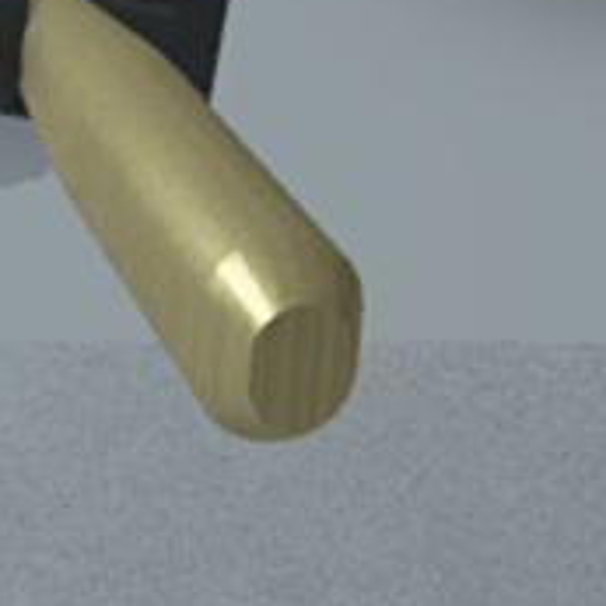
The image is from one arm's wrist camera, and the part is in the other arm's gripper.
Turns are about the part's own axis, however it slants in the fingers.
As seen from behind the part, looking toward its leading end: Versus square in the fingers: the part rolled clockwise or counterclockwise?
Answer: Clockwise
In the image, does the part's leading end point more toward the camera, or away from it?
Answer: Toward
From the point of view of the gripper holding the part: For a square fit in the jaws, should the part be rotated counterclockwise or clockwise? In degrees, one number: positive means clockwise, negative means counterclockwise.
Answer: -11
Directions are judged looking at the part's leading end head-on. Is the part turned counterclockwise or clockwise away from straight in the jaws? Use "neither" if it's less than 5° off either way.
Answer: Counterclockwise
